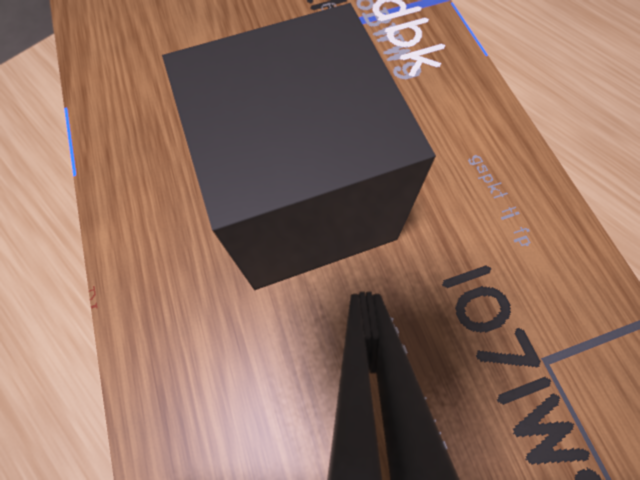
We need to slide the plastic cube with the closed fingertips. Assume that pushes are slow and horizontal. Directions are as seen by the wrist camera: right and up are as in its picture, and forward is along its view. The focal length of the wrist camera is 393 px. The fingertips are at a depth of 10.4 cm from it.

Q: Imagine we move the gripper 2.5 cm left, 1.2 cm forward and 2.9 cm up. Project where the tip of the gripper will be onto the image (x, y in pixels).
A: (274, 202)

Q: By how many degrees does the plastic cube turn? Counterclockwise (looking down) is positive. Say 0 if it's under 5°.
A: -13

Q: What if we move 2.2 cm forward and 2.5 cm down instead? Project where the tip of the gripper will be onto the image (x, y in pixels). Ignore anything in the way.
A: (356, 374)

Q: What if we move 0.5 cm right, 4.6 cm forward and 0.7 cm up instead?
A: (363, 268)

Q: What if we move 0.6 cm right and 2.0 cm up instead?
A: (387, 234)

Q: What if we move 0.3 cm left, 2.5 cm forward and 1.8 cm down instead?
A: (345, 349)

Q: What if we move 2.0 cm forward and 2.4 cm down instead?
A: (357, 373)

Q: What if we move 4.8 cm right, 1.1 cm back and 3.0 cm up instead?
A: (572, 190)

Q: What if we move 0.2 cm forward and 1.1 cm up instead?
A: (363, 267)
